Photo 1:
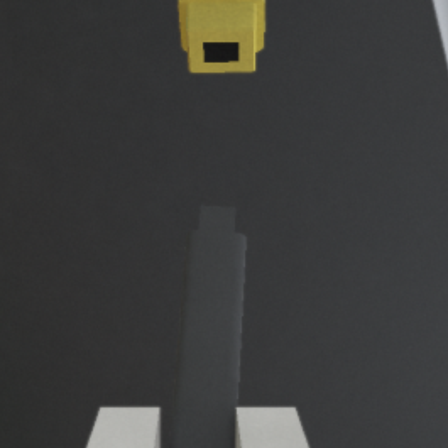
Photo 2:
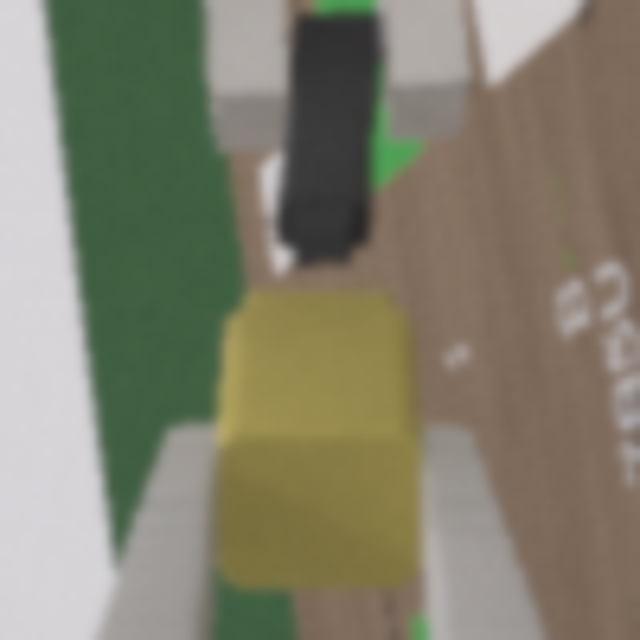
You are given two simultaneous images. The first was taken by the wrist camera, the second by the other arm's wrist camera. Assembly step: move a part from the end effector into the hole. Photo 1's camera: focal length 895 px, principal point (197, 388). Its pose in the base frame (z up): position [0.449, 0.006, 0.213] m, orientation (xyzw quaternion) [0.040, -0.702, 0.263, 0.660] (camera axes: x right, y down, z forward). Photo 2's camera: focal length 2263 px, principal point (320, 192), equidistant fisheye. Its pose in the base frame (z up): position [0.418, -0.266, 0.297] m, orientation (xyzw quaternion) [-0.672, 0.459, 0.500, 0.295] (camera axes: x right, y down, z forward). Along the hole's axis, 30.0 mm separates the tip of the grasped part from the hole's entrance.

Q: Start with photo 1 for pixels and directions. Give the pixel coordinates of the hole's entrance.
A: (221, 52)
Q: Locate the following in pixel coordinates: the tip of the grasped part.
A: (217, 213)
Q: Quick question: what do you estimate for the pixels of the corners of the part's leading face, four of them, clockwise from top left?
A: (200, 205), (235, 207), (234, 221), (200, 219)
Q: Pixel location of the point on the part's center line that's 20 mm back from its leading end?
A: (210, 319)
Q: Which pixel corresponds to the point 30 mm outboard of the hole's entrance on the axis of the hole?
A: (217, 194)
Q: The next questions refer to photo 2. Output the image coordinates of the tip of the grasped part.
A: (320, 248)
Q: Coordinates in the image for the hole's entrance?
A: (319, 343)
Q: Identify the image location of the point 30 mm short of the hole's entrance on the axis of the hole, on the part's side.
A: (319, 198)
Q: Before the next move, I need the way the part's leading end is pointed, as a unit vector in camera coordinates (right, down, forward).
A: [-0.03, 0.40, -0.92]
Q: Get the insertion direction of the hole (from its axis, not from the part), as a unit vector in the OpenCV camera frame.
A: [0.00, 0.40, -0.92]
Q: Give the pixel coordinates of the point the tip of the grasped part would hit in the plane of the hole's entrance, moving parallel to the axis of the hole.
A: (321, 399)
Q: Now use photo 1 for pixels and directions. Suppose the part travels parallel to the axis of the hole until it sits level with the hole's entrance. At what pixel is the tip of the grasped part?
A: (221, 74)
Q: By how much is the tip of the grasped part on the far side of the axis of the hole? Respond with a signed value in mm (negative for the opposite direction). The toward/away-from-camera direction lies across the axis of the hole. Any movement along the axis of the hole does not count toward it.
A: 5
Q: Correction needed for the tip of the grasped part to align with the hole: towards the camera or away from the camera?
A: Towards
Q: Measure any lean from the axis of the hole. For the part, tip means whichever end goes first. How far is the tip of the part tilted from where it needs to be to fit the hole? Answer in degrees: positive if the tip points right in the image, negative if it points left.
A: +2°
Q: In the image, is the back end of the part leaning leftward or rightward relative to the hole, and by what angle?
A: Leftward, 2°
